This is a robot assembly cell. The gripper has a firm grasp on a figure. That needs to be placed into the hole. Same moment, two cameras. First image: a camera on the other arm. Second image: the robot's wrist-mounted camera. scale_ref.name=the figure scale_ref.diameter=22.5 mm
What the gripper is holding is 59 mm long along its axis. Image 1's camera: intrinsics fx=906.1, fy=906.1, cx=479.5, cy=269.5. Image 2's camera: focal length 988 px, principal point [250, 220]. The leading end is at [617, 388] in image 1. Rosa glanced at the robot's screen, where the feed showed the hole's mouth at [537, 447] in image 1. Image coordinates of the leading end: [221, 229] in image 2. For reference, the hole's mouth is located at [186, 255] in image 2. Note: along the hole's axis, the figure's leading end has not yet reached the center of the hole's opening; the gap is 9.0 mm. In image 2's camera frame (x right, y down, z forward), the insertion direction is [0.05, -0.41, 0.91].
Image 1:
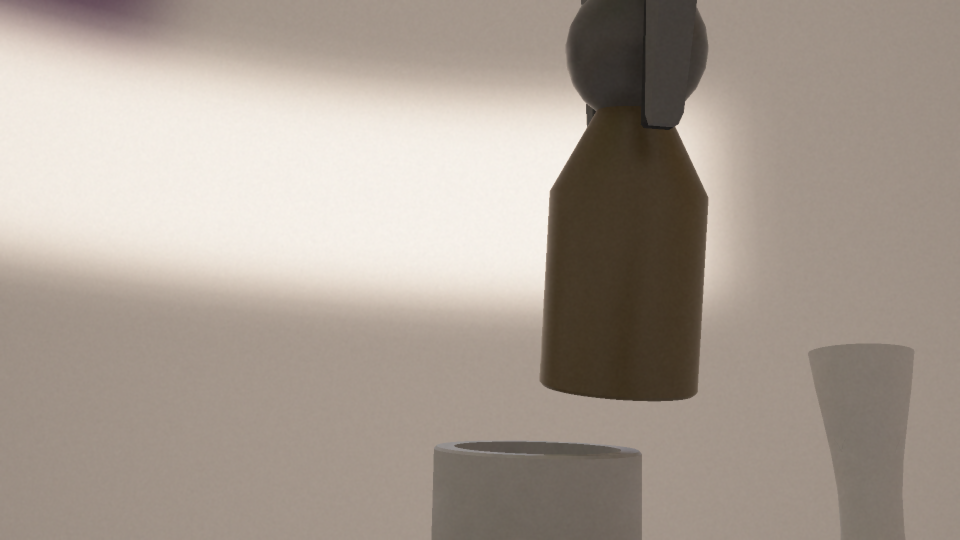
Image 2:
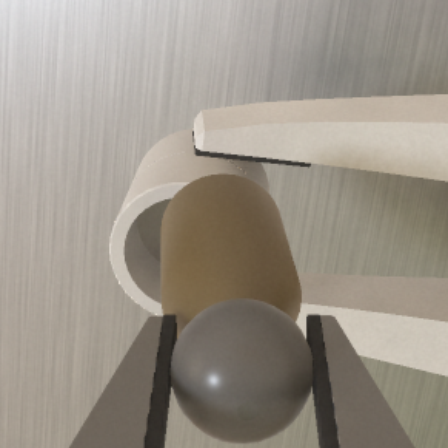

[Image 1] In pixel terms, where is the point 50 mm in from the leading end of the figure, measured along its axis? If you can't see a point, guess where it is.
[636, 40]
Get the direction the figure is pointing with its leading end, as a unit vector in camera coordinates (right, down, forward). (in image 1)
[-0.05, 1.00, 0.01]
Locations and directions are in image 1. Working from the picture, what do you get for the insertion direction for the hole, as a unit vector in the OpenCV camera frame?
[-0.02, 0.99, -0.12]
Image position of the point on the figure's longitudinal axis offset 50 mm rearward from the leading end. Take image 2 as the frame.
[242, 376]
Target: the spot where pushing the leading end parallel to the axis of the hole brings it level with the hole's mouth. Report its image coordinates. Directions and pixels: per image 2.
[225, 210]
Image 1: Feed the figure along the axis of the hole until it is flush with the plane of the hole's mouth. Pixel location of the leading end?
[617, 452]
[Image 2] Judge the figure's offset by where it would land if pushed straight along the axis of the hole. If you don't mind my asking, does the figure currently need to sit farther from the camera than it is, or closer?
farther
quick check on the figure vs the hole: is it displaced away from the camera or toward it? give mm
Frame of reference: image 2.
toward the camera, 11.3 mm
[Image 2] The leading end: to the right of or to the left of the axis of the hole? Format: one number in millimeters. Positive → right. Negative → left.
+5.6
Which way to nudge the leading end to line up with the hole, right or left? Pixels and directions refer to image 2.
Left
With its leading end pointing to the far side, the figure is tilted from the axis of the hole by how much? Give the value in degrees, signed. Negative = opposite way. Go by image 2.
+2.2
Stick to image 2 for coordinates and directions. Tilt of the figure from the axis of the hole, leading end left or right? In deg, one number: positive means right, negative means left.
-7.6
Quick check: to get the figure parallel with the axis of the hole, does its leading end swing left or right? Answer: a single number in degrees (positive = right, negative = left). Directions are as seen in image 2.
+7.6
